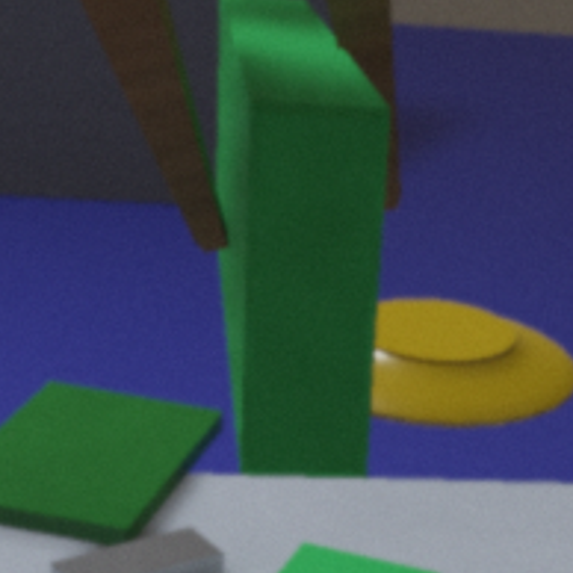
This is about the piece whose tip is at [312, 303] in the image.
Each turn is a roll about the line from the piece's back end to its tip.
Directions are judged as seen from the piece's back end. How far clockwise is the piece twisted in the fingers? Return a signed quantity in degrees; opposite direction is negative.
-17
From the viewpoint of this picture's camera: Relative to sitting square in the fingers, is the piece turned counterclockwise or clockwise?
Clockwise
